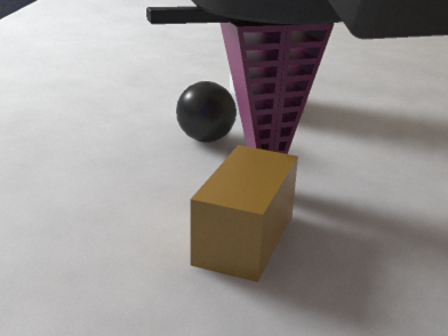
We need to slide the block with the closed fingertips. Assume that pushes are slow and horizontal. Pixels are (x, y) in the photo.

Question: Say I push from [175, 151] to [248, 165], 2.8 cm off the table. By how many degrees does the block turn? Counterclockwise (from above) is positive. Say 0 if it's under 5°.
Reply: -24
